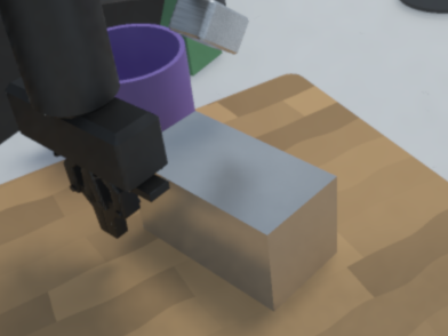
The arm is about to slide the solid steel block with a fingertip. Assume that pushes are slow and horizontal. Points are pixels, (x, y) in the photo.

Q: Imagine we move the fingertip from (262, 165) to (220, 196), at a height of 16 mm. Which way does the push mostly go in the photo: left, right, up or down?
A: left

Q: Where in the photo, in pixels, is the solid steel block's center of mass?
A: (232, 204)

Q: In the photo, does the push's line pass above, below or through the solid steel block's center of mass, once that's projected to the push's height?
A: Above it

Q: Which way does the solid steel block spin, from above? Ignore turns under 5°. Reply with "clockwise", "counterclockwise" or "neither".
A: counterclockwise
